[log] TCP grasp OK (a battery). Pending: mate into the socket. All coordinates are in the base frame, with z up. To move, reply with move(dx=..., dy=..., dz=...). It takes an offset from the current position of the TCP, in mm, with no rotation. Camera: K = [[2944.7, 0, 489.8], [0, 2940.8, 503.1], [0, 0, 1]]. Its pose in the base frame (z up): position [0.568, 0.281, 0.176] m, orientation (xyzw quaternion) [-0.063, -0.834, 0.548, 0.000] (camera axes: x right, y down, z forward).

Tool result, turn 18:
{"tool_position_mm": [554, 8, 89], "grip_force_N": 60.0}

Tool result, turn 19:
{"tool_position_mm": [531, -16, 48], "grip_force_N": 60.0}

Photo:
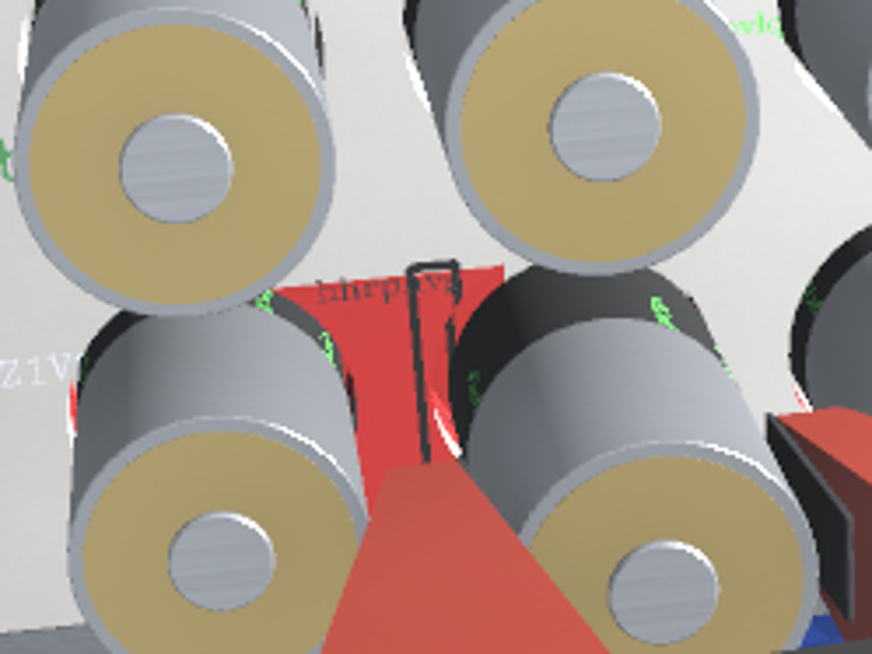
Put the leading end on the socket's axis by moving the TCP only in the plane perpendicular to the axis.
move(dx=1, dy=0, dz=0)
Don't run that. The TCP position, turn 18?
[554, 8, 89]
